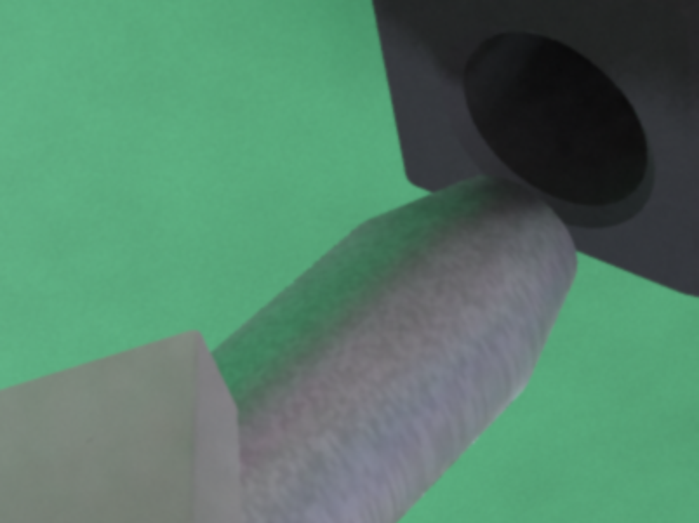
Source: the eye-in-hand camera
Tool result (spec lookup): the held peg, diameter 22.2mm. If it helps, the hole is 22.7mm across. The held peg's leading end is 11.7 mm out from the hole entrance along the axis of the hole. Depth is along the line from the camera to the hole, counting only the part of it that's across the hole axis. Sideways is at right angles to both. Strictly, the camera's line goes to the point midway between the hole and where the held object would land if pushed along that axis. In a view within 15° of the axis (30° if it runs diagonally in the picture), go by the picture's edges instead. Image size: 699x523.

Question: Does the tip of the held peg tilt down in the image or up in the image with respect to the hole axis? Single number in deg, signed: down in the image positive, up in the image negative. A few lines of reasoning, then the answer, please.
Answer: Tip at [514, 234]
30 mm back along its center line: [322, 416]
If it were straight, that would be at [325, 423]
The difference has a component of 7.5 px up in the image
At about 11.16 px/mm, that's 7.5 / 11.16 = 0.7 mm
Its back end leans asin(0.7 / 30) = 1° that way, so its tip points down in the image
So: 1
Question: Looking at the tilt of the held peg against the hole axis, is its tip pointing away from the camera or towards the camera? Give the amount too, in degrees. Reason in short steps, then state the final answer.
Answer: If it were straight, the held peg would be seen about 55° from end-on
It's seen about 54° from end-on
Its back end leans 55 - 54 = 1° towards the camera, so its tip points away from the camera
So: away, 1 deg
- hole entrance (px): [540, 129]
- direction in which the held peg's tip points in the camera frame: [0.73, -0.52, 0.44]
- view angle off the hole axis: 51 deg
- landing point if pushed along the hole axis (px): [577, 171]
